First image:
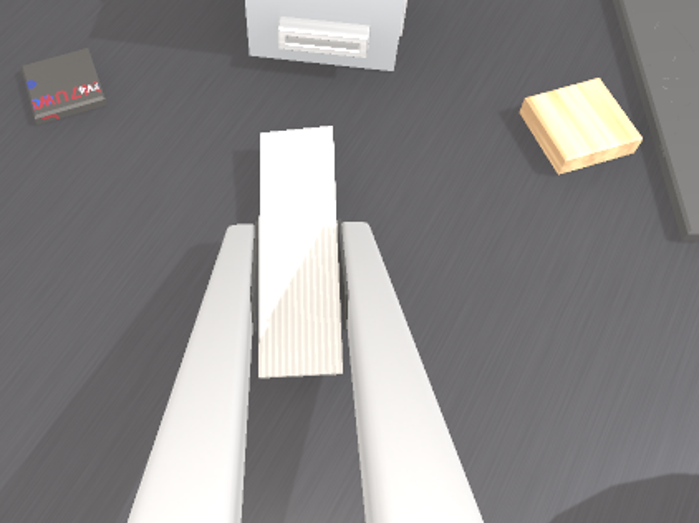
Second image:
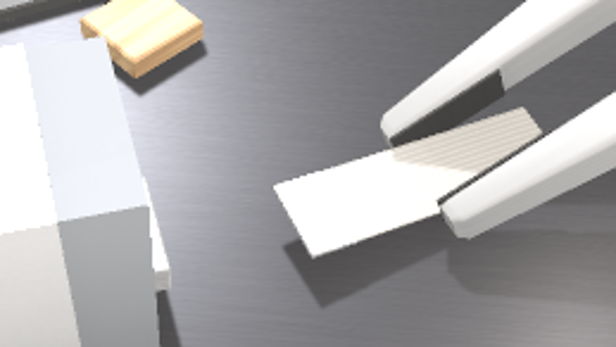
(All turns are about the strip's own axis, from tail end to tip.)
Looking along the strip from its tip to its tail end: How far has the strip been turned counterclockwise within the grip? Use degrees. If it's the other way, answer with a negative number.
-6.0
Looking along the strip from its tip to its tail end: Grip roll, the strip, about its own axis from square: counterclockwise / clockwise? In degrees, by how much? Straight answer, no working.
clockwise, 6.0°
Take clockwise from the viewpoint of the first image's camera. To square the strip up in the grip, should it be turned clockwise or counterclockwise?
clockwise
